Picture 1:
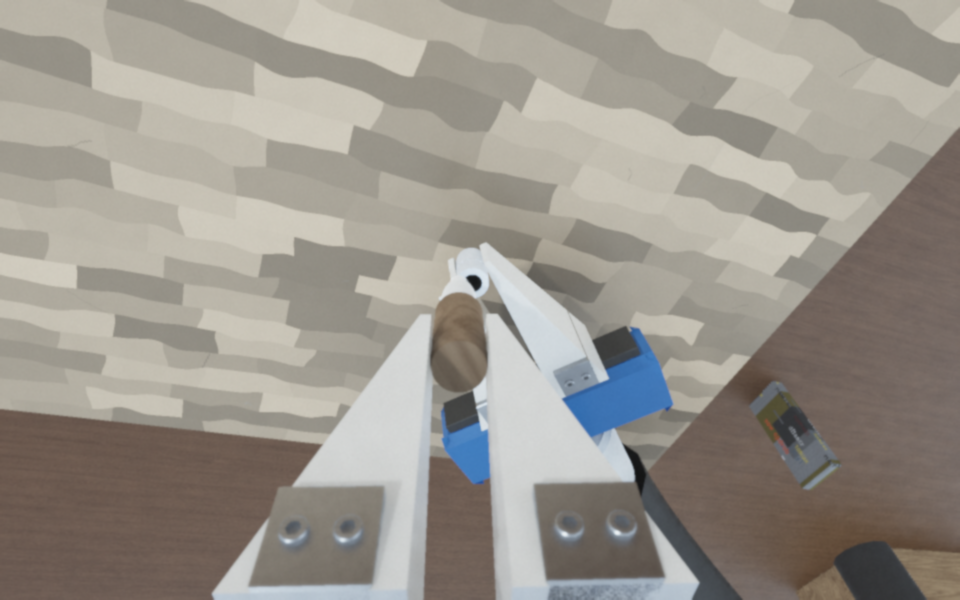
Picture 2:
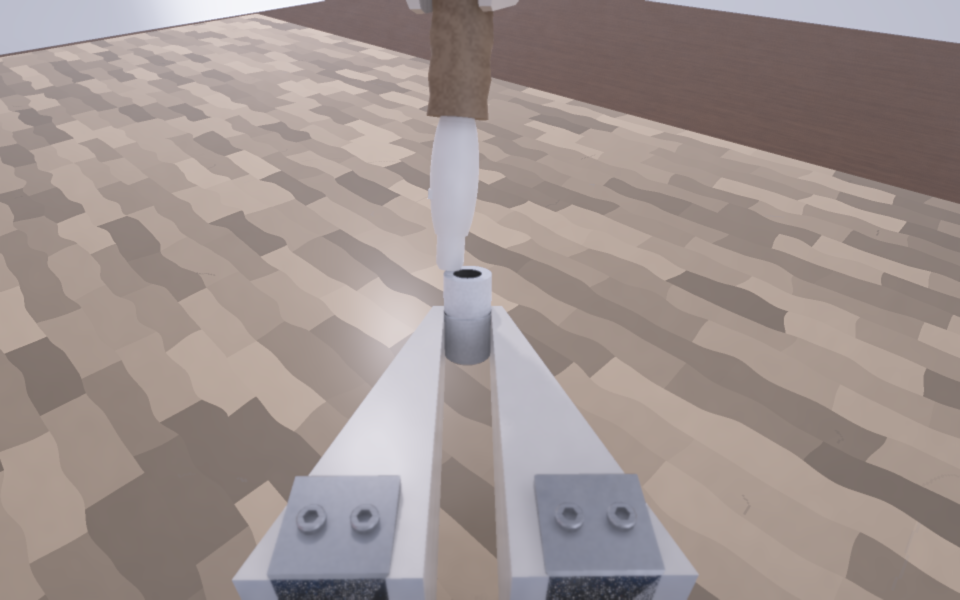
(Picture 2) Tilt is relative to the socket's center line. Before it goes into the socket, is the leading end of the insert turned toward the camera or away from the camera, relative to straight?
toward
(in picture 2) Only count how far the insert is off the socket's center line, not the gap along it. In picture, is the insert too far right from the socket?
No
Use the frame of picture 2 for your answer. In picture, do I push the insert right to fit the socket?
Yes
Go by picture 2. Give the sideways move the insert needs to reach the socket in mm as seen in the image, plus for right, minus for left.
+5 mm
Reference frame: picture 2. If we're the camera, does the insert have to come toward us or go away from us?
toward us
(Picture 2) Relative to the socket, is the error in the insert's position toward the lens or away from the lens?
Away from the lens
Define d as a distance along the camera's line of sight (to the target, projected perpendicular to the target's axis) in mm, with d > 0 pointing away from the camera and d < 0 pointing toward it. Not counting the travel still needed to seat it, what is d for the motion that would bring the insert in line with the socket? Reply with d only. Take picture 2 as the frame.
-3
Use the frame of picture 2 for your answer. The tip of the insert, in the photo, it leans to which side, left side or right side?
left
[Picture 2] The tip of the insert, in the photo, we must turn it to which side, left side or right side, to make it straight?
right
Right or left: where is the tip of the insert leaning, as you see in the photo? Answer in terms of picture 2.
left
